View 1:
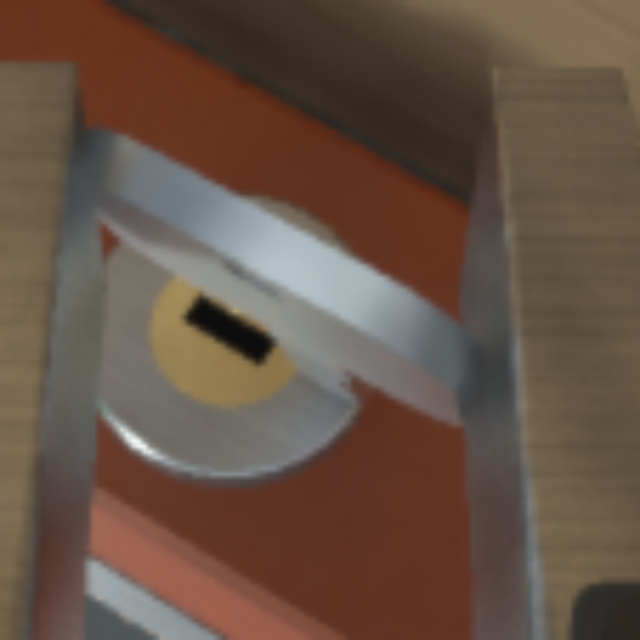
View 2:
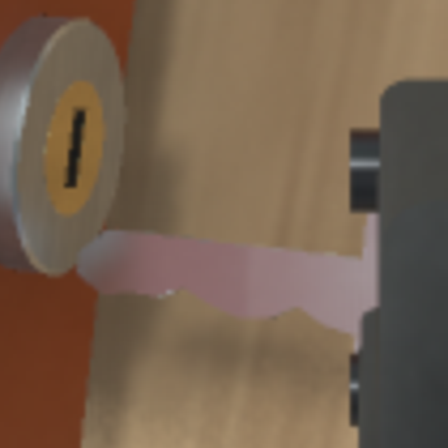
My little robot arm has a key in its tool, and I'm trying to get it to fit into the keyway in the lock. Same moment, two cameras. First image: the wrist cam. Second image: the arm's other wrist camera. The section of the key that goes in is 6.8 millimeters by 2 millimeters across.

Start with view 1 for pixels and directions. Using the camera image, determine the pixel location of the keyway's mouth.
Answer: (229, 330)
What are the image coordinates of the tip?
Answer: (345, 384)
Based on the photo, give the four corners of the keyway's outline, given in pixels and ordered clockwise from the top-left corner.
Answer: (199, 293), (278, 340), (260, 367), (180, 320)
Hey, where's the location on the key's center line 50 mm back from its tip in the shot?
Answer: (262, 252)
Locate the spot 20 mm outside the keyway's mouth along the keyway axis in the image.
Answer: (221, 248)
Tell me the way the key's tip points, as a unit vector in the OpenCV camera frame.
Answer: [0.12, 0.20, 0.97]
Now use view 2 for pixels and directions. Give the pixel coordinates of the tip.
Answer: (83, 262)
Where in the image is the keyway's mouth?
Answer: (75, 148)
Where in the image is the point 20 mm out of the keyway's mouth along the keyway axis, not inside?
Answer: (277, 173)
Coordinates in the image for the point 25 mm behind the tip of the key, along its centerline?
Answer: (325, 293)
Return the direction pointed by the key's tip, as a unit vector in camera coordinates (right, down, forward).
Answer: [-0.92, -0.13, 0.36]
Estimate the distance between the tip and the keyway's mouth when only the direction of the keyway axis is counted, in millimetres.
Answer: 2.1 mm
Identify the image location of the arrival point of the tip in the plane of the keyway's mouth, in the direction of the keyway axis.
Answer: (63, 259)
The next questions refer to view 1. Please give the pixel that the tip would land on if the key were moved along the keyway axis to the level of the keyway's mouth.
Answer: (344, 391)
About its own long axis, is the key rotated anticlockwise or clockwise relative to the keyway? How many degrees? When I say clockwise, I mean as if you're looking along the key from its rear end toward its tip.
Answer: anticlockwise, 1°
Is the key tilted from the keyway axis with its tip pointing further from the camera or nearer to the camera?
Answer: further
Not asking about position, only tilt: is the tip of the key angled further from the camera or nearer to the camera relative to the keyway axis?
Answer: further
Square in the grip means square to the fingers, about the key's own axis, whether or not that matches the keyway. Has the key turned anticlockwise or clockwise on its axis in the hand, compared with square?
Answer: clockwise
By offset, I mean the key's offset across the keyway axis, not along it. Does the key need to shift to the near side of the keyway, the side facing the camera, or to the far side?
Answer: far
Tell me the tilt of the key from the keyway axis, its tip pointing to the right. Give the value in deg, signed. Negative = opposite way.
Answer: +7
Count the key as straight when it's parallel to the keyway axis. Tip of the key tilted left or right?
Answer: Right
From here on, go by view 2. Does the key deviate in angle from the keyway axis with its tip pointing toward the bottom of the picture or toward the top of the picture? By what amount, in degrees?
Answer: down, 1°
